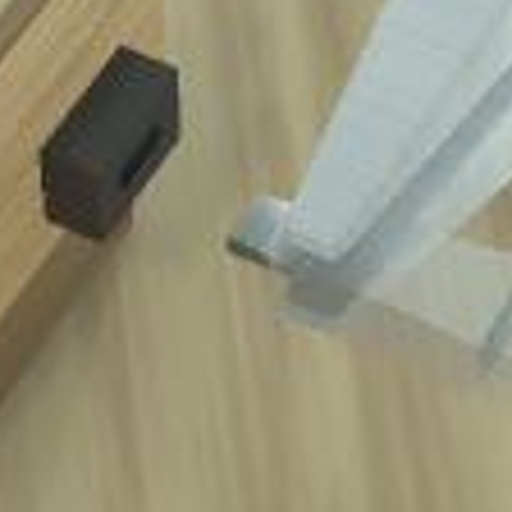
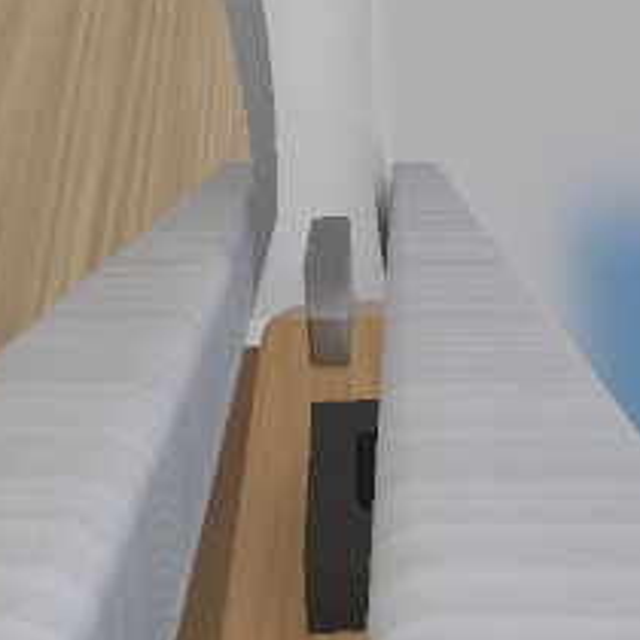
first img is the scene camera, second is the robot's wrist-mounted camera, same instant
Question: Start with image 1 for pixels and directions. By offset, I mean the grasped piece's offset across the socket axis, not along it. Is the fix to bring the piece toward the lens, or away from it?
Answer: Toward the lens, 5.0 mm.
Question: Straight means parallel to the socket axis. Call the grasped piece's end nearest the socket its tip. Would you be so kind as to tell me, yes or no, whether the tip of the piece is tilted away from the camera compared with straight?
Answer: No
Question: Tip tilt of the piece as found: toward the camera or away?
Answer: As found, the tip is tilted 2° toward the camera.
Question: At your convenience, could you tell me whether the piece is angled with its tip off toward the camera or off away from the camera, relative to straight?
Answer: Toward
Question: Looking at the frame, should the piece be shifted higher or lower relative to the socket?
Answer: Higher
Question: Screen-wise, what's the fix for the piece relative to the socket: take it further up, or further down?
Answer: Take it further up on the screen.
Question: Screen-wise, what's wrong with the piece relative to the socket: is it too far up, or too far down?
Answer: It's too far down on the screen.
